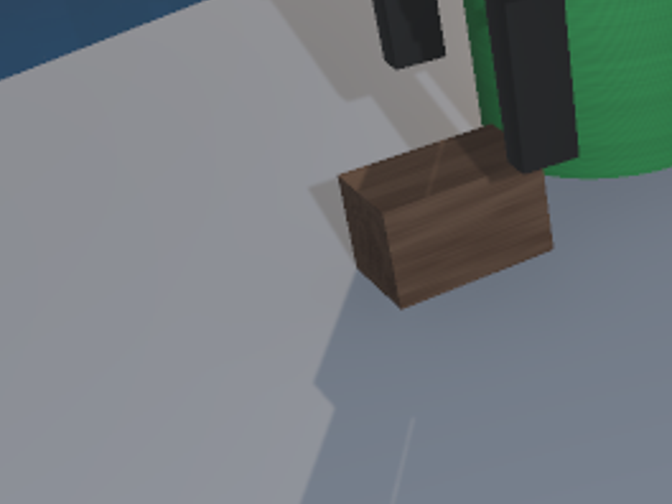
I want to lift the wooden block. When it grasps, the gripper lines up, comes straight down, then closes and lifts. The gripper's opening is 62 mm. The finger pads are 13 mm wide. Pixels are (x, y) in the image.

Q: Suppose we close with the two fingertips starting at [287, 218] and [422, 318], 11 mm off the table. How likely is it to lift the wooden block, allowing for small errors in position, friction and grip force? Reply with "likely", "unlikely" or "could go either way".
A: unlikely
